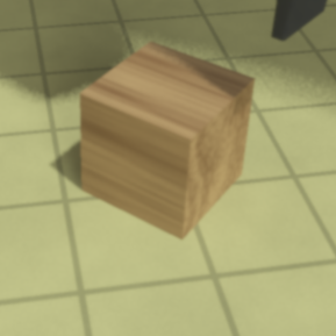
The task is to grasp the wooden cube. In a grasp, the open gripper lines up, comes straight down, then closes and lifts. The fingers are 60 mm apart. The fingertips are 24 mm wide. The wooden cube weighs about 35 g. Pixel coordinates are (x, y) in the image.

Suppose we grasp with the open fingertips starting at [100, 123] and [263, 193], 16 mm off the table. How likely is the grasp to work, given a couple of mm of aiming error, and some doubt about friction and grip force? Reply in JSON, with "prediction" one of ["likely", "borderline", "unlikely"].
{"prediction": "likely"}
